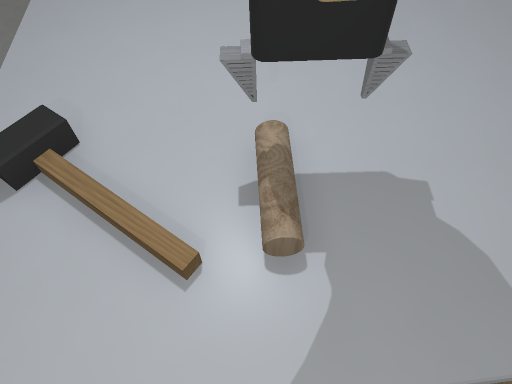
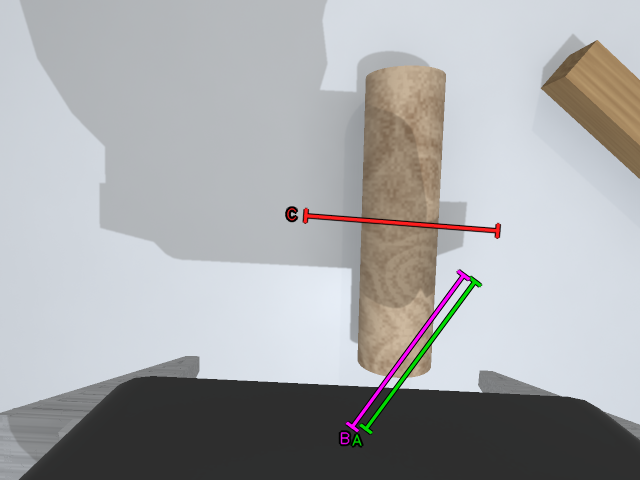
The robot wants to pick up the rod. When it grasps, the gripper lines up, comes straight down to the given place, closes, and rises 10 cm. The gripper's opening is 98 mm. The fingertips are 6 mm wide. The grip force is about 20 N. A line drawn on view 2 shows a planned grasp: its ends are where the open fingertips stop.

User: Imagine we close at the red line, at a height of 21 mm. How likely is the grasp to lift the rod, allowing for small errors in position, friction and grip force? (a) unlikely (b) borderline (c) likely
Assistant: c
